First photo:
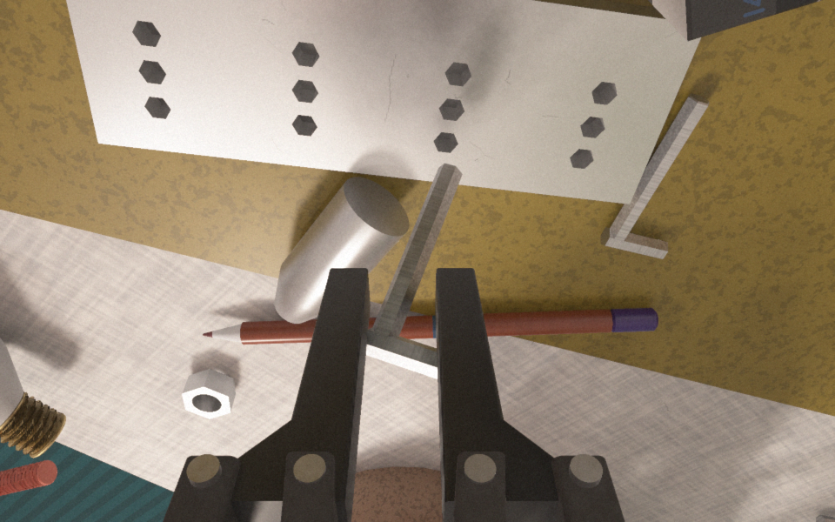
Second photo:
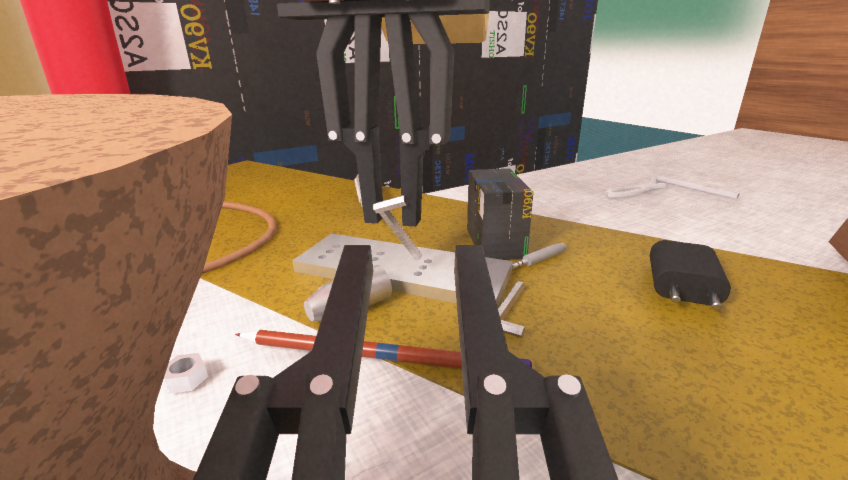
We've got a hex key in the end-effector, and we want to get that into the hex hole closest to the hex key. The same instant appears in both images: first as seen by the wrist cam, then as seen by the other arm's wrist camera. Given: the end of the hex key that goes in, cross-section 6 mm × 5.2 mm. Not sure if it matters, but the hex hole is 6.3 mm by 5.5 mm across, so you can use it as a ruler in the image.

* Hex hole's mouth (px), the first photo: (445, 142)
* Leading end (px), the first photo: (450, 169)
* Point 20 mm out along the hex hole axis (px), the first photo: (448, 186)
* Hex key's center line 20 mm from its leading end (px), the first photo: (421, 241)
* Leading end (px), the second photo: (418, 257)
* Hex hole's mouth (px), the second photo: (417, 273)
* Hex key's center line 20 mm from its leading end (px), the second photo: (402, 236)
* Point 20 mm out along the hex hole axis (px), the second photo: (417, 244)
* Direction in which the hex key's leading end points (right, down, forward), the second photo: [0.45, 0.63, 0.64]
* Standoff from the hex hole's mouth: 0.0120 m
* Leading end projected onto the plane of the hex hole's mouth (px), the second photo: (418, 274)
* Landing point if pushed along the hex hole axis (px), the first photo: (448, 144)

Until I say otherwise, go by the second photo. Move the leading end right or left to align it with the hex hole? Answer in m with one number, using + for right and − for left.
-0.0006

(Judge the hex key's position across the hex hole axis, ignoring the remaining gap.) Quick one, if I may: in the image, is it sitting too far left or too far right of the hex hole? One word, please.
right

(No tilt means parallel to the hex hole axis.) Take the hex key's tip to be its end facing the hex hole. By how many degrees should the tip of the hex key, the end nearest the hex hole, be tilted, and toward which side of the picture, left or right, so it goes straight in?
26° to the left

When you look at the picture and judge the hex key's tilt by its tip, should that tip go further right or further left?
The tip should go further left.

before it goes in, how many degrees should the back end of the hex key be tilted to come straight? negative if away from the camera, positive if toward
-20°

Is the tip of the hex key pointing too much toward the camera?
No

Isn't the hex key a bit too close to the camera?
Yes

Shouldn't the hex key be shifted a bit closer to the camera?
No

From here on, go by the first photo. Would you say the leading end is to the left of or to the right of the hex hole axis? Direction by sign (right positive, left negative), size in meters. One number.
0.0007
